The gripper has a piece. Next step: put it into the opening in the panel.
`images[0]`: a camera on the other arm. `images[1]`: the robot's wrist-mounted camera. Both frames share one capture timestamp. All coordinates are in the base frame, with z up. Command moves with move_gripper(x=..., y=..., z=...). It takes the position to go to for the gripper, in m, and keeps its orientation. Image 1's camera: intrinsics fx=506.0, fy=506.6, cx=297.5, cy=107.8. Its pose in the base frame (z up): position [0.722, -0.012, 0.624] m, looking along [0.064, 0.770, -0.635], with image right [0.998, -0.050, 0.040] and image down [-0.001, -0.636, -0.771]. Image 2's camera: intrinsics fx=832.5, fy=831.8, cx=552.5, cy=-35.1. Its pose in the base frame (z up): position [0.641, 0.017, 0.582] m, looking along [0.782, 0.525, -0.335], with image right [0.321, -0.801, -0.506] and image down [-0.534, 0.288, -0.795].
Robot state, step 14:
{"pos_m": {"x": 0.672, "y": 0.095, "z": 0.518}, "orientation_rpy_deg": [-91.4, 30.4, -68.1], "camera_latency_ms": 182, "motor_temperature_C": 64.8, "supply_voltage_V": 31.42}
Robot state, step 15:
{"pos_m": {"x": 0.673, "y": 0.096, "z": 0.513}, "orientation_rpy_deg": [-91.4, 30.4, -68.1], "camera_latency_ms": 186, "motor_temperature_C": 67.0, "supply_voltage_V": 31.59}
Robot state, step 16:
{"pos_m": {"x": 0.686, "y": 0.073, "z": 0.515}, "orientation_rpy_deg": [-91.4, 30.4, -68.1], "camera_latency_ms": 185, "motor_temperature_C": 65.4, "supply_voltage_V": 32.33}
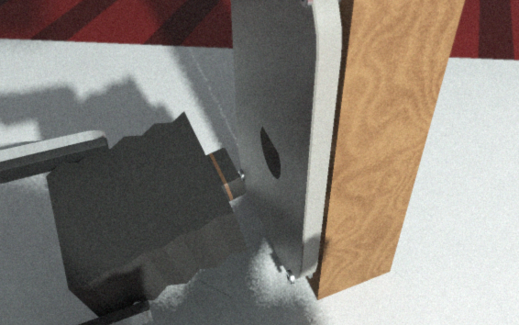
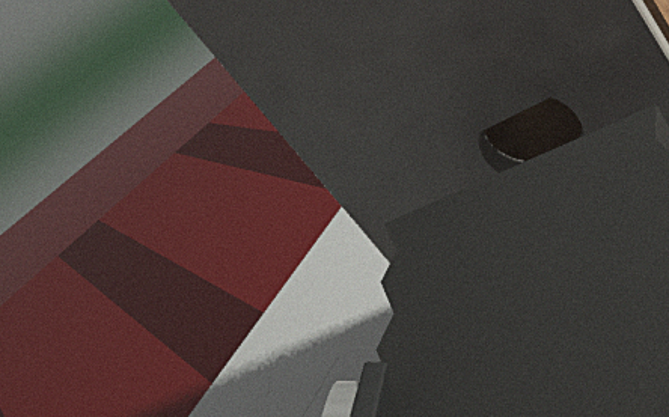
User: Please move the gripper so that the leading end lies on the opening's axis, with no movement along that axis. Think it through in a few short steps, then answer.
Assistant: Now at {"x": 0.686, "y": 0.073, "z": 0.515}
Move by {"x": -0.001, "y": 0.003, "z": 0.000}
x: 0.686 - 0.001 = 0.685
y: 0.073 + 0.003 = 0.076
z: 0.515 + 0.000 = 0.515
So: move_gripper(x=0.685, y=0.076, z=0.515)
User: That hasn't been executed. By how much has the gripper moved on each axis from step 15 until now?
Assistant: {"x": 0.013, "y": -0.023, "z": 0.002}
